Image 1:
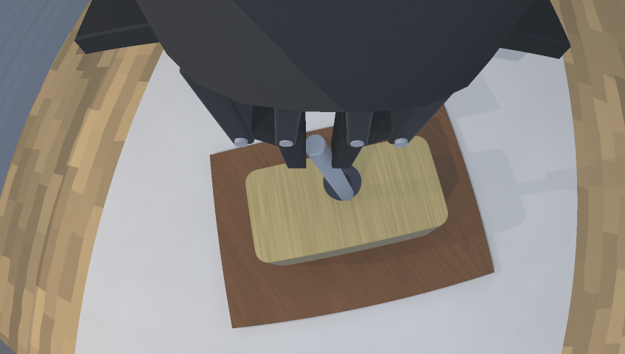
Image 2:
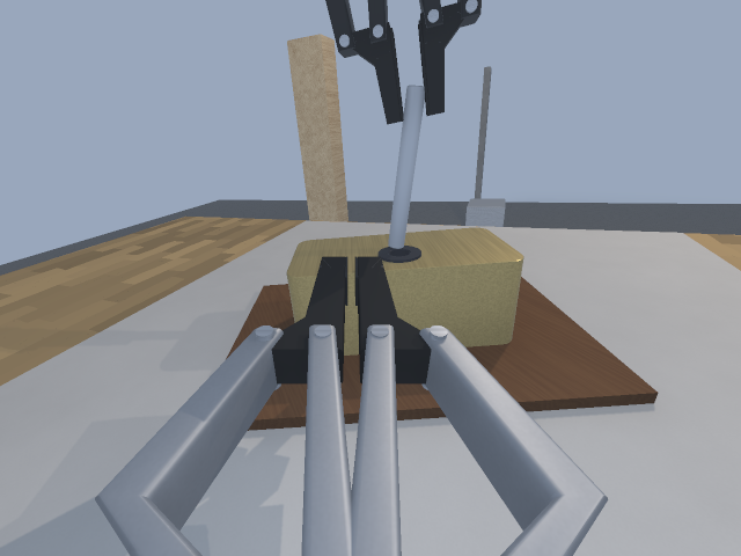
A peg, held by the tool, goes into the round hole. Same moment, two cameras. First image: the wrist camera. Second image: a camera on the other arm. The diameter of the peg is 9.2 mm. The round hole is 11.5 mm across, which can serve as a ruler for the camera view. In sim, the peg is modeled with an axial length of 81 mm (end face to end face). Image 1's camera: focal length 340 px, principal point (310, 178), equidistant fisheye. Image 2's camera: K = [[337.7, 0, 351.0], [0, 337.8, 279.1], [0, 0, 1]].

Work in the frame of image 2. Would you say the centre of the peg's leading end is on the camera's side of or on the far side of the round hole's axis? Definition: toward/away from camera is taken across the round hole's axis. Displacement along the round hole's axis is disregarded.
far side
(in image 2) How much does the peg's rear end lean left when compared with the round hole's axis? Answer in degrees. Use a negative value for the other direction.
-8
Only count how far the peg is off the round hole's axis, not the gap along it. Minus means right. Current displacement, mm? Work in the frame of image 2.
2.0 mm
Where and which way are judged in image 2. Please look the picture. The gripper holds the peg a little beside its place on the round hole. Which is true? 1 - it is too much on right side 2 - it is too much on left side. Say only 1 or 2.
2
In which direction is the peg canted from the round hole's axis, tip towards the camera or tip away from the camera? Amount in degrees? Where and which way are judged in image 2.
1° away
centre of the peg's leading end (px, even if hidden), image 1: (346, 194)
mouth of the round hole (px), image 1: (342, 181)
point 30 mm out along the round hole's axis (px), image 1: (340, 166)
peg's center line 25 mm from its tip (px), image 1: (339, 182)
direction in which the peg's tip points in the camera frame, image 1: [0.26, 0.29, 0.92]
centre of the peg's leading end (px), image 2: (395, 246)
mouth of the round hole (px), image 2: (399, 252)
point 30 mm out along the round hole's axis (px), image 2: (398, 197)
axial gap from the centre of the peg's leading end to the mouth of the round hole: 0.7 mm
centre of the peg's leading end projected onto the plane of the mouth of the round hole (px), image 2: (395, 247)
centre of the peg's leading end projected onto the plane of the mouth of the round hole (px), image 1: (346, 194)
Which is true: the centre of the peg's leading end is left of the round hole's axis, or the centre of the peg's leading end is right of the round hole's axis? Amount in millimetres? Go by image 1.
1.9 mm right
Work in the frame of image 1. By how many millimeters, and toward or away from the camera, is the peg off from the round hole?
8.6 mm toward the camera.
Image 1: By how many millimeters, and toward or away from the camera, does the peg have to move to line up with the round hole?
8.6 mm away from the camera.
